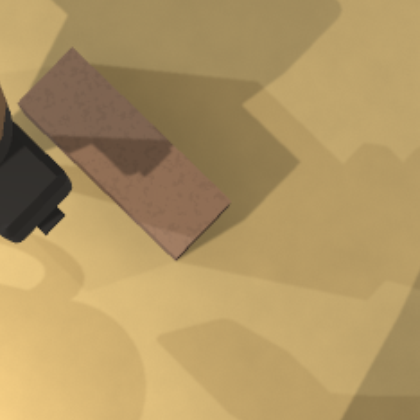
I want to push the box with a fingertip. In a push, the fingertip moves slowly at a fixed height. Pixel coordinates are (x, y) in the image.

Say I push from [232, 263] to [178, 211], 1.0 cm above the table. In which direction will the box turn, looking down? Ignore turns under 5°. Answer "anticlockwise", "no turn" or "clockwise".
no turn
